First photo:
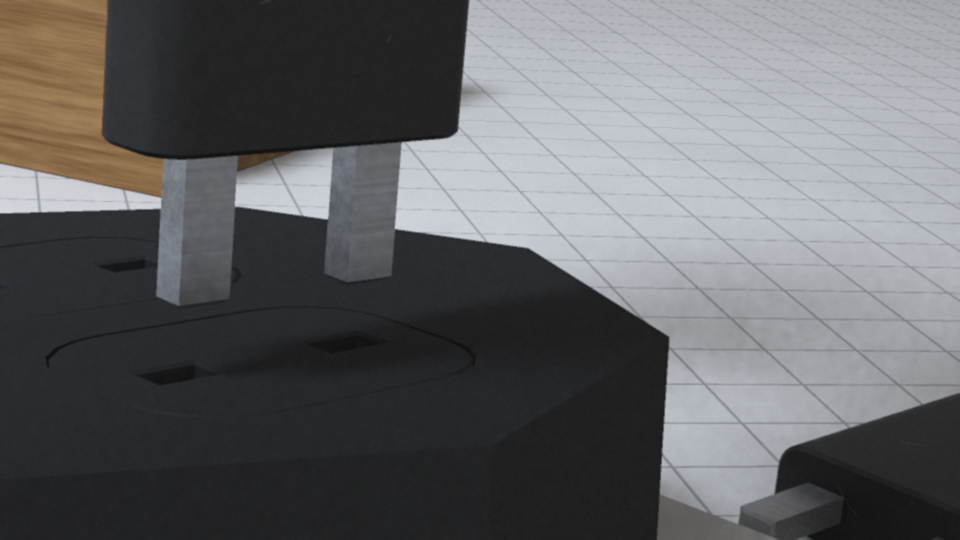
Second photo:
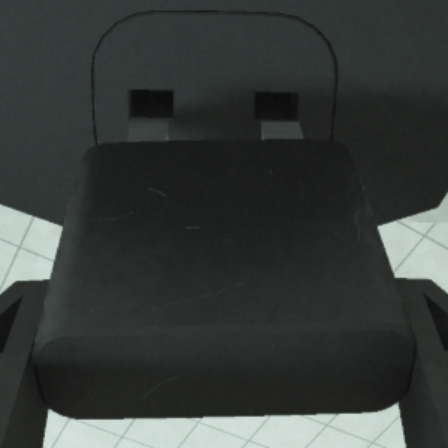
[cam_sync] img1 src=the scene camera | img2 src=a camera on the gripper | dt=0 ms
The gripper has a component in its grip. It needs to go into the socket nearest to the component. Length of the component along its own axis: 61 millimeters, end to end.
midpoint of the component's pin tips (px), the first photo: (278, 290)
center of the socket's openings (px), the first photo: (264, 356)
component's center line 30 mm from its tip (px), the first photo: (296, 9)
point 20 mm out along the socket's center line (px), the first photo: (267, 174)
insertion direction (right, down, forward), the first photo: [-0.04, 0.97, 0.23]
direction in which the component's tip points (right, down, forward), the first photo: [-0.09, 0.97, 0.25]
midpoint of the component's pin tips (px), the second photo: (214, 131)
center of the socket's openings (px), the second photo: (213, 105)
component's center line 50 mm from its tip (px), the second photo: (222, 312)
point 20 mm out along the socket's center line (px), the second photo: (212, 149)
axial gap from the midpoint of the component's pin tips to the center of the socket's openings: 8 mm
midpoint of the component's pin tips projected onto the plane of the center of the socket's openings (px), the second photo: (215, 115)
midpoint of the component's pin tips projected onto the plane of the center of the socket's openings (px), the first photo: (276, 360)
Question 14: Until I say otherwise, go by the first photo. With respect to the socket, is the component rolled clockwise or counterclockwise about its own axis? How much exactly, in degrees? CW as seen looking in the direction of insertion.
counterclockwise, 2 degrees
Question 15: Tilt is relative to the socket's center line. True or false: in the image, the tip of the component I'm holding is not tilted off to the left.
False
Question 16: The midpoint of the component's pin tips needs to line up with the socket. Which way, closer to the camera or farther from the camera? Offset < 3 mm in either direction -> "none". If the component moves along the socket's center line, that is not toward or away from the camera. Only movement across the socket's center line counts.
none
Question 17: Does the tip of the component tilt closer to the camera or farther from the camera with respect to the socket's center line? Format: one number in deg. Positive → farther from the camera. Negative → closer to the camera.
1
